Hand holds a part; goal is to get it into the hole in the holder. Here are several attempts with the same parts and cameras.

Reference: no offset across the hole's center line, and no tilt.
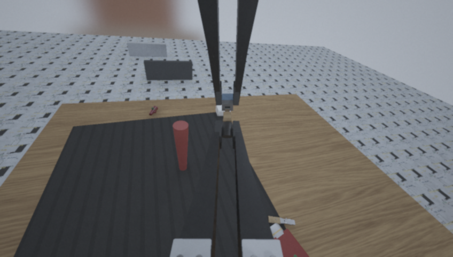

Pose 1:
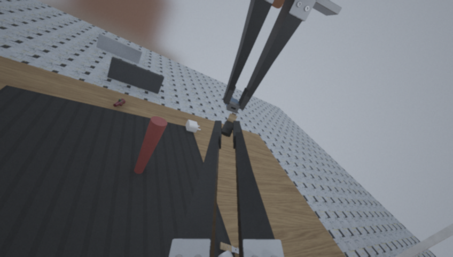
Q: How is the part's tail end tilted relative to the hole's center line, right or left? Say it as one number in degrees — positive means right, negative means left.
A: -15
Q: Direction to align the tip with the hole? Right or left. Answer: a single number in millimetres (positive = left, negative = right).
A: -0.5
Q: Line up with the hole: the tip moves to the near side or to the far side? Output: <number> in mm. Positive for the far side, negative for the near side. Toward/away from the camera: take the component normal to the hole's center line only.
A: -1.8

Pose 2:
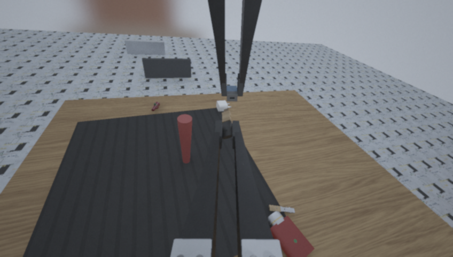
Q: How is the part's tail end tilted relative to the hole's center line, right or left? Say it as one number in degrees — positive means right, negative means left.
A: 1
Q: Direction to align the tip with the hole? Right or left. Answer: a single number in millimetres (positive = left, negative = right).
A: -7.0

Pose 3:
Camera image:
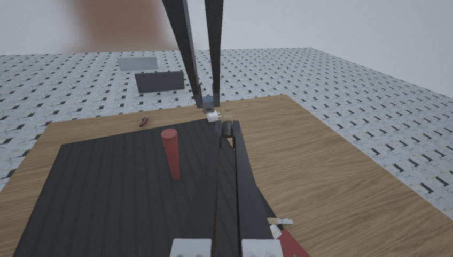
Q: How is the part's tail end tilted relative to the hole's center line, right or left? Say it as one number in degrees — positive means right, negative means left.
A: -4
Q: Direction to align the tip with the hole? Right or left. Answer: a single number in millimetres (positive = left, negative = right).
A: 20.4
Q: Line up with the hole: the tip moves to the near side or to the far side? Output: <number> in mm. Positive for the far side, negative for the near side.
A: 1.6

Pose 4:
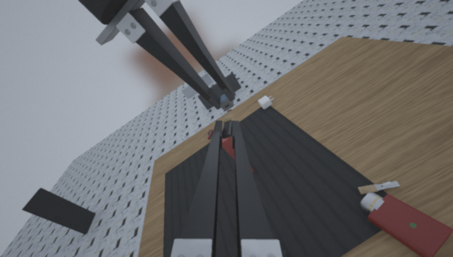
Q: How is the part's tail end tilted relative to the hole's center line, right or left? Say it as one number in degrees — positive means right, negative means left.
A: -3
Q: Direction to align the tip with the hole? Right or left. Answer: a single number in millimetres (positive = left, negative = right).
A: 3.3
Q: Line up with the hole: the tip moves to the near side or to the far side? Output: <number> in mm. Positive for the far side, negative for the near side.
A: 1.7

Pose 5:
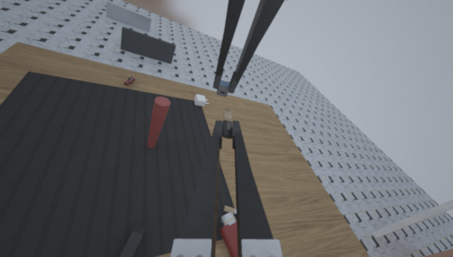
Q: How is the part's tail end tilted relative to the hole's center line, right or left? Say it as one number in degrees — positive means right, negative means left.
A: 0
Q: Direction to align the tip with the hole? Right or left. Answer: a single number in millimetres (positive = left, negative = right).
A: 5.9
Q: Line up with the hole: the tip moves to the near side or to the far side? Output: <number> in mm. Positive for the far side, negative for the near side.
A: -4.4

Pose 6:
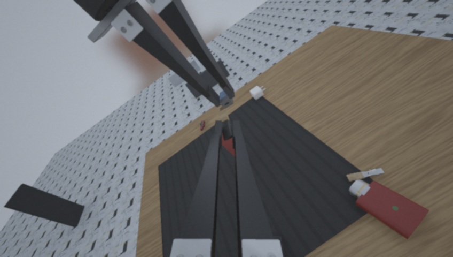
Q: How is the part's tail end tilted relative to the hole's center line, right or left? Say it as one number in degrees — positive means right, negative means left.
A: 6
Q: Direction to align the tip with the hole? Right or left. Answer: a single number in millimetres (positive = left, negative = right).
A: -5.4
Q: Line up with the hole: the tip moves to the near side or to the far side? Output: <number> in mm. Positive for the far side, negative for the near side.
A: 4.1

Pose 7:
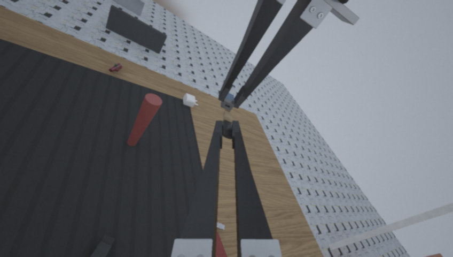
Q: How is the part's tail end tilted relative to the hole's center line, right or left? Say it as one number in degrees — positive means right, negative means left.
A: 0
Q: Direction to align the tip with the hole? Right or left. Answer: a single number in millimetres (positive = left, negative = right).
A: 0.0
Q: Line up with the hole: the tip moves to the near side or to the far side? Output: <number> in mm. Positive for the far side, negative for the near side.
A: 0.3
